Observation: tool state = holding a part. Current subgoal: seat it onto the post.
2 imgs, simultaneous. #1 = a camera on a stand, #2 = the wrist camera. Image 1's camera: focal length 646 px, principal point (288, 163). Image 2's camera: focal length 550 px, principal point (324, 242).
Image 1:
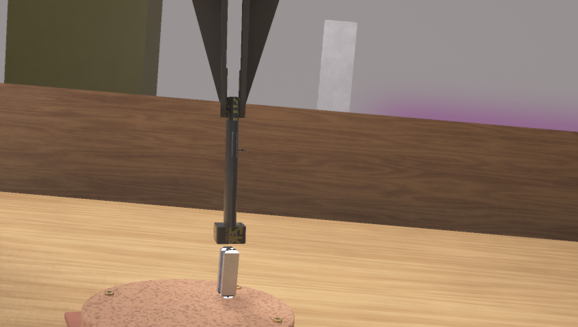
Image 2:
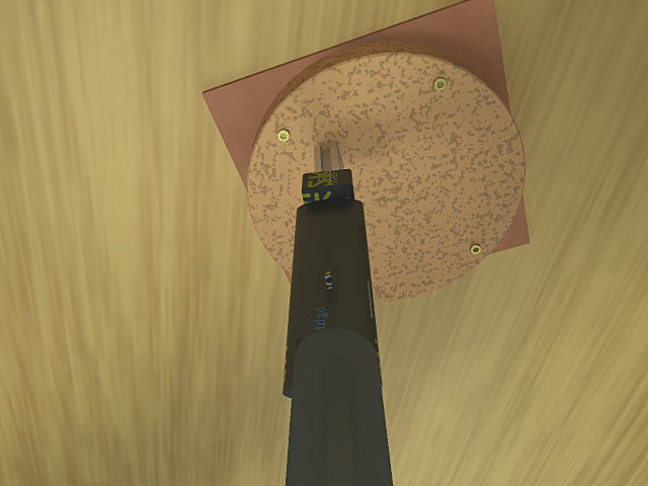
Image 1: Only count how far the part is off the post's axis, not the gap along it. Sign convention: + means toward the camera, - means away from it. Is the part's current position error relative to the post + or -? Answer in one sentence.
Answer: The error is -.

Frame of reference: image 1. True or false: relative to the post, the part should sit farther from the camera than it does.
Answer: False

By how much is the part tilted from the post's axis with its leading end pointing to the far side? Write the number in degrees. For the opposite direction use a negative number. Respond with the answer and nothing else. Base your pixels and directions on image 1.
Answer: -2

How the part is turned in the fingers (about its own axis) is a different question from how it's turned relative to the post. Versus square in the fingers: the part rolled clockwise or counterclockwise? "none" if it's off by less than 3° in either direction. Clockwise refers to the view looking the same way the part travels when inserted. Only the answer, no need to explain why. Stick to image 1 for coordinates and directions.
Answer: Counterclockwise

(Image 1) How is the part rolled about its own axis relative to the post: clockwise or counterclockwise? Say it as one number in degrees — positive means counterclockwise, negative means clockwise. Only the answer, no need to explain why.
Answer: -12
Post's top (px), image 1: (229, 247)
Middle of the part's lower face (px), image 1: (229, 241)
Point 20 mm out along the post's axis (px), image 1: (232, 212)
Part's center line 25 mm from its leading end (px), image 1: (230, 196)
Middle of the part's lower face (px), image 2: (329, 192)
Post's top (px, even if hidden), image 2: (331, 185)
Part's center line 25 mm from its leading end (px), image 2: (330, 236)
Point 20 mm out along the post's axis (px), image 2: (333, 216)
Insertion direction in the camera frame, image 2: [-0.03, -0.55, 0.83]
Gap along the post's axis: 4 mm
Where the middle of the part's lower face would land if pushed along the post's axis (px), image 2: (329, 187)
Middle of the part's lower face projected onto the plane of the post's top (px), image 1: (228, 247)

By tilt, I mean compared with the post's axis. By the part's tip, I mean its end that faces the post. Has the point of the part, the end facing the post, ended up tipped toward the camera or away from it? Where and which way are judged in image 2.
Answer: Toward the camera

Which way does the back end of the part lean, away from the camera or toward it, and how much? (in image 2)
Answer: Away from the camera, 3 degrees.
